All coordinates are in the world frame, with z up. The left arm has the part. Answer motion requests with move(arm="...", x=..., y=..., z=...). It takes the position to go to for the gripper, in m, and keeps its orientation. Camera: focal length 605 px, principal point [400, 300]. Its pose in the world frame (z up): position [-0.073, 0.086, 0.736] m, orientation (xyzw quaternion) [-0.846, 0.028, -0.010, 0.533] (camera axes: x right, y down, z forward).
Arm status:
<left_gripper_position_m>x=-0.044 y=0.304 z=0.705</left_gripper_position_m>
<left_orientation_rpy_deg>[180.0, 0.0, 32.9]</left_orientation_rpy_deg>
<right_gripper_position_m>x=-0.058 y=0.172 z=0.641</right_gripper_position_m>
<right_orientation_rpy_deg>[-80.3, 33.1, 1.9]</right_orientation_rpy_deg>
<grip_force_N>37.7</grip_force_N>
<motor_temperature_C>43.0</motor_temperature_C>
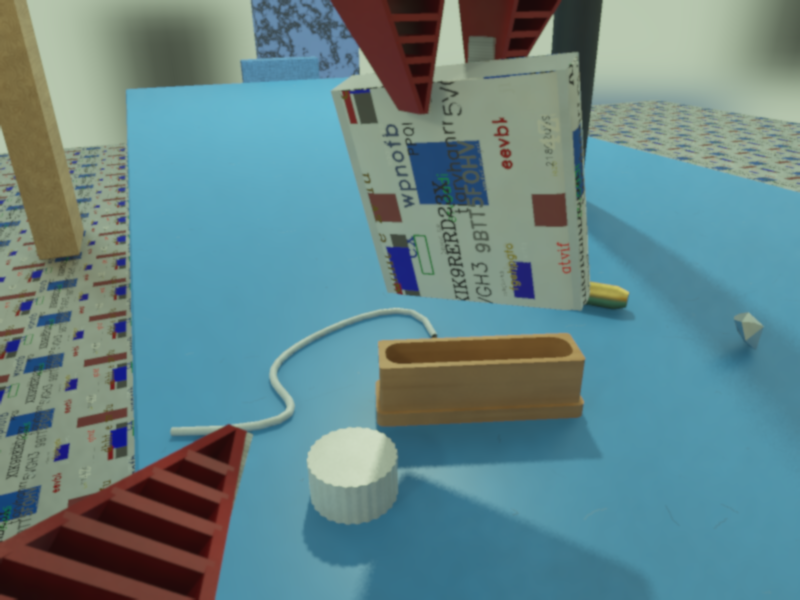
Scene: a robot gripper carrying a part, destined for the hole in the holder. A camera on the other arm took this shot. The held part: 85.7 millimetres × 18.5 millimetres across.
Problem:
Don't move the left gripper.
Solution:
move(arm="left", x=-0.044, y=0.304, z=0.705)
